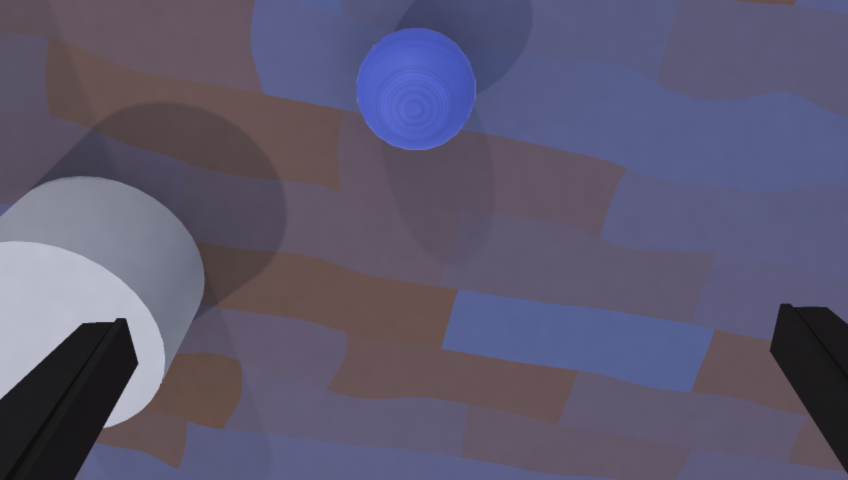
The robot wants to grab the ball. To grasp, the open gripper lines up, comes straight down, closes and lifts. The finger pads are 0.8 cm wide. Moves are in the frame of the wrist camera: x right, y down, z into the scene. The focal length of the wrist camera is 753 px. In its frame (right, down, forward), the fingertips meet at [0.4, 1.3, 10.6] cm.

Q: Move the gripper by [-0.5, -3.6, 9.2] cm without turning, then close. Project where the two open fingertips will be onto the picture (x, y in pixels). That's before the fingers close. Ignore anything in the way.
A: [247, 159] and [590, 149]

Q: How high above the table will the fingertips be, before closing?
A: 2.2 cm

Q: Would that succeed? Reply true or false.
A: false
